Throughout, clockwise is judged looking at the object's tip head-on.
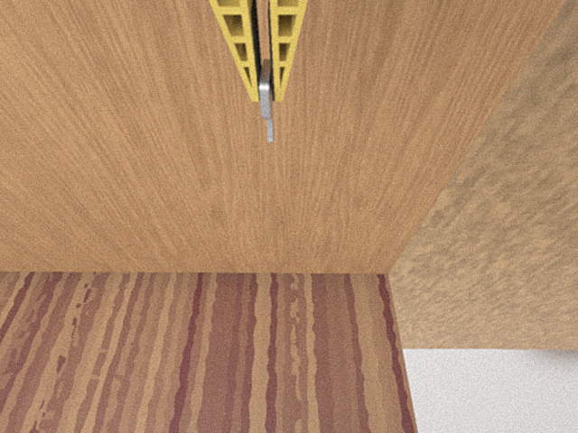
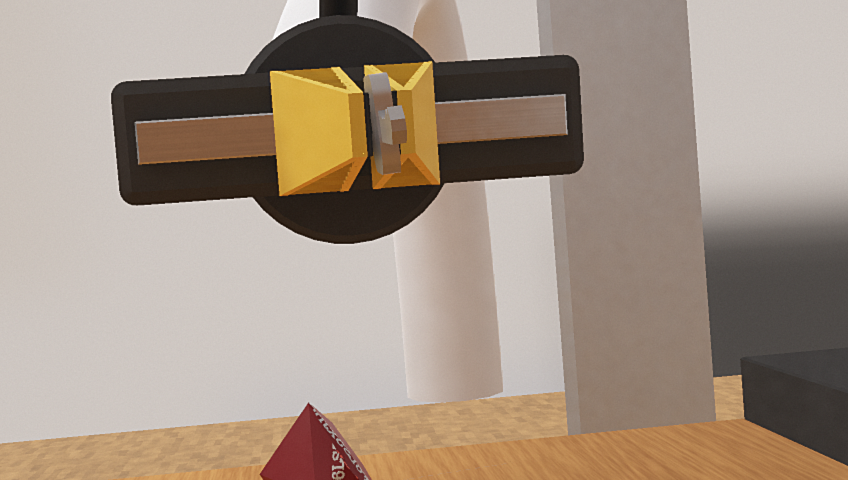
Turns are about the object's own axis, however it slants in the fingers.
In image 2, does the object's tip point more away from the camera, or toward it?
Toward
